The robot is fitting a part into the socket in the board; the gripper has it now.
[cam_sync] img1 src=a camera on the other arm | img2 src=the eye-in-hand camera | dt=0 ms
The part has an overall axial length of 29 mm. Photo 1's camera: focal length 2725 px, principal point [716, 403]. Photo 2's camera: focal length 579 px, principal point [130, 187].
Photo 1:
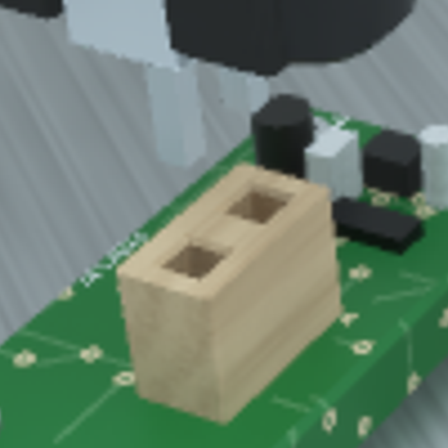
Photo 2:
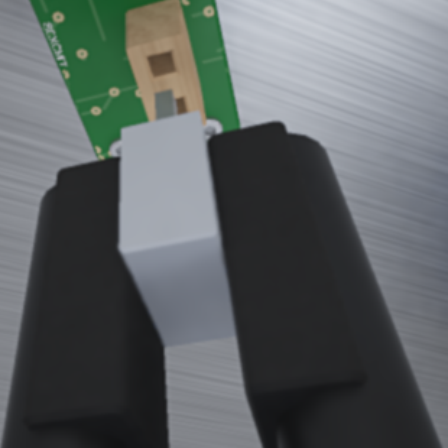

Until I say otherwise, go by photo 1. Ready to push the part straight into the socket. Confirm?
Yes. It's lined up and straight, so push it straight in.
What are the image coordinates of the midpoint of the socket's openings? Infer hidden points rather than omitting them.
[224, 229]
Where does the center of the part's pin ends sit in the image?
[215, 129]
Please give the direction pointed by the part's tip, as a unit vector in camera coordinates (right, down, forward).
[0.01, 0.79, 0.61]
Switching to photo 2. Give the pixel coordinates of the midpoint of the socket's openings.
[168, 89]
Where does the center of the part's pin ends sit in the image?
[172, 122]
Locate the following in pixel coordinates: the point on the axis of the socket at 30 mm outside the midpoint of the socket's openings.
[183, 243]
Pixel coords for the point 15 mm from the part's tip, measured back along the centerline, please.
[179, 199]
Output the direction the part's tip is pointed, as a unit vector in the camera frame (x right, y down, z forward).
[0.00, -0.68, 0.73]
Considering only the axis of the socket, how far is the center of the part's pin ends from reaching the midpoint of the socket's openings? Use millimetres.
8.5 mm
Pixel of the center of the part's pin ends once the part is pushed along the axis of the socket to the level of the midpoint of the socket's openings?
[168, 87]
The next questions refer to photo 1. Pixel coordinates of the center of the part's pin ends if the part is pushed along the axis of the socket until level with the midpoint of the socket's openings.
[228, 227]
